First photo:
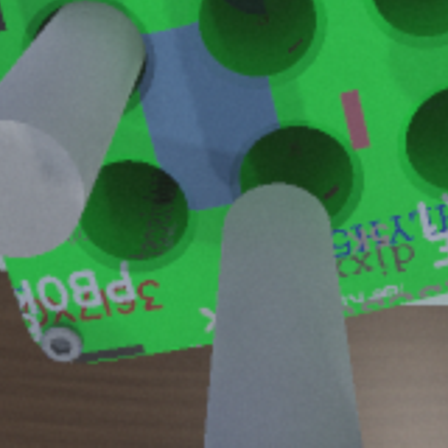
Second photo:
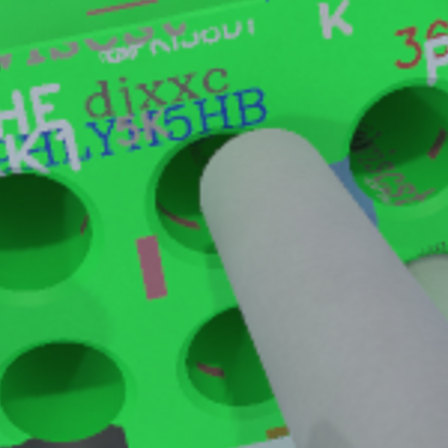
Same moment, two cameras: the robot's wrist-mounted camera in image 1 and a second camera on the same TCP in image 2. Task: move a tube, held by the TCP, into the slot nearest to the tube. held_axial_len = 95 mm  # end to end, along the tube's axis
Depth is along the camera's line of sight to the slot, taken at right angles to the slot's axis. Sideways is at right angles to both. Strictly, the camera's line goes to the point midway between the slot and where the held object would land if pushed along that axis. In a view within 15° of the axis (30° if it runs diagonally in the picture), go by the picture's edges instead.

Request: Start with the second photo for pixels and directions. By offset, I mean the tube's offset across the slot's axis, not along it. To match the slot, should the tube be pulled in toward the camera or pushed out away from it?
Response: Pushed out
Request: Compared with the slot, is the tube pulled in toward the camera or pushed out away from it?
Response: Pulled in
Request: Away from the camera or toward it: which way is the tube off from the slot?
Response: toward
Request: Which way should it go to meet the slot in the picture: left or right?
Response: Left
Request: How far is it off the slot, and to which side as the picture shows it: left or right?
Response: 5.0 mm to the right
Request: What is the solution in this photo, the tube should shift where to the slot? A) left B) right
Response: A
